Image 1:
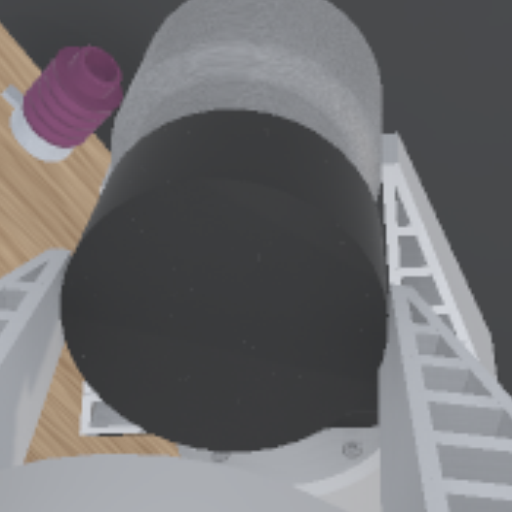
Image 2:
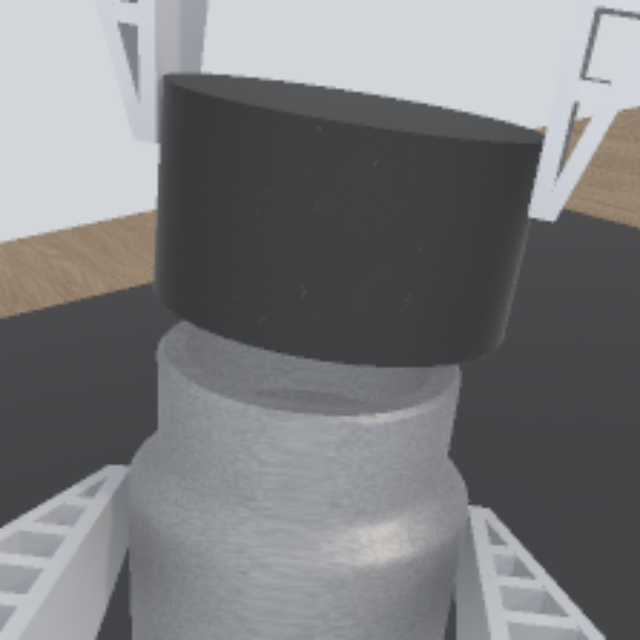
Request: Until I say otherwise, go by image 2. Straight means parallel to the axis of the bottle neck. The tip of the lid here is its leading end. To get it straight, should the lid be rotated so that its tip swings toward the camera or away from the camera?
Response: Away from the camera
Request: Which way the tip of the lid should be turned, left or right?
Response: It should be turned to the right.
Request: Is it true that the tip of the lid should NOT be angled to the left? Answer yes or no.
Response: yes
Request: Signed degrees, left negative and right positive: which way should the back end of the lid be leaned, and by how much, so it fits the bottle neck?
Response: -2°
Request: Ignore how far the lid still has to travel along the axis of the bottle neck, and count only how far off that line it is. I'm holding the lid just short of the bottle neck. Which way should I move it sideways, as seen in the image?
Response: Left.
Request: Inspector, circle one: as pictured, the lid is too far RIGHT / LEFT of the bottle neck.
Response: Right
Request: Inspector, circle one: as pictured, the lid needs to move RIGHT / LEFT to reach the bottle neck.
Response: Left
